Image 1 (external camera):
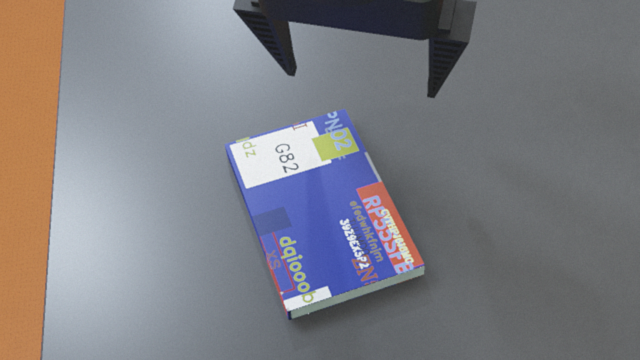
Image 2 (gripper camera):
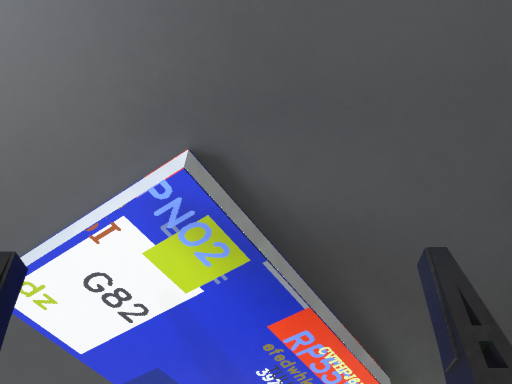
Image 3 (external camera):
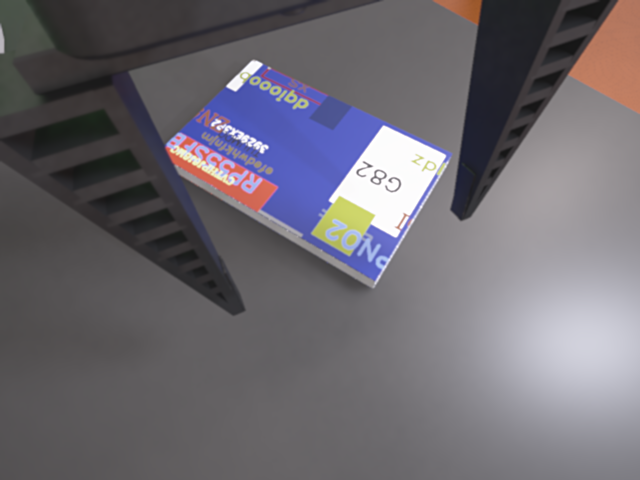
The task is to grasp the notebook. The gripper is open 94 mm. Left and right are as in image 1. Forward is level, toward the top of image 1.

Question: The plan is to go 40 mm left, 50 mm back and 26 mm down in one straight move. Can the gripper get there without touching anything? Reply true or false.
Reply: true
